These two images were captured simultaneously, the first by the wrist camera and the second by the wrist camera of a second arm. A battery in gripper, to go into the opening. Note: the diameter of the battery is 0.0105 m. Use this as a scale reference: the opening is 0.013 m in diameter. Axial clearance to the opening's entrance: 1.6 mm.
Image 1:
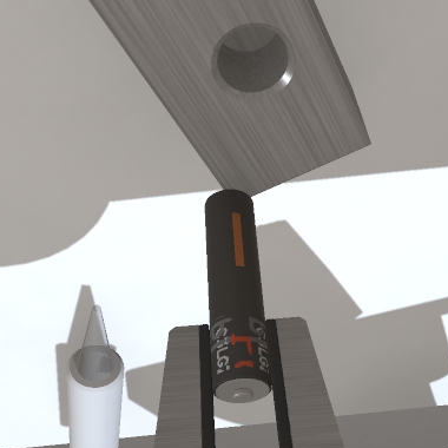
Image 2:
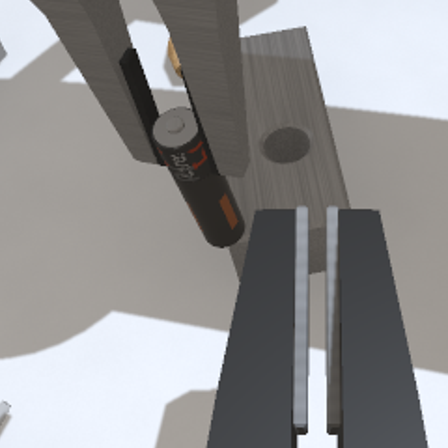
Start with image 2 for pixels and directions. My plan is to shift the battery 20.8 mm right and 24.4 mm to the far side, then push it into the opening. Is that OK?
No. Swing the battery's tail end 3.5 degrees right and 5.5 degrees to the far side, pivoting on its tip. Then make that move, and guide it straight in.
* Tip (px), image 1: (228, 204)
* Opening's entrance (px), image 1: (253, 64)
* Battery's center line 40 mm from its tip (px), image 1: (240, 371)
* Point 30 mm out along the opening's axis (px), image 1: (269, 168)
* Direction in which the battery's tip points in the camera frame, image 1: [-0.06, -0.81, 0.58]
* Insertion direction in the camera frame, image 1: [-0.06, -0.74, 0.66]
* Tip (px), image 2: (224, 229)
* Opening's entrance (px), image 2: (286, 142)
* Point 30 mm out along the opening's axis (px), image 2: (271, 62)
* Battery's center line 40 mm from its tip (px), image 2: (181, 138)
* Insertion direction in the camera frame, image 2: [0.09, 0.68, 0.73]
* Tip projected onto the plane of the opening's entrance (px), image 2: (225, 232)
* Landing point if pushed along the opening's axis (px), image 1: (228, 199)

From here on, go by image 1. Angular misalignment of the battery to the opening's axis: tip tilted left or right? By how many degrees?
Right, 0.7 degrees
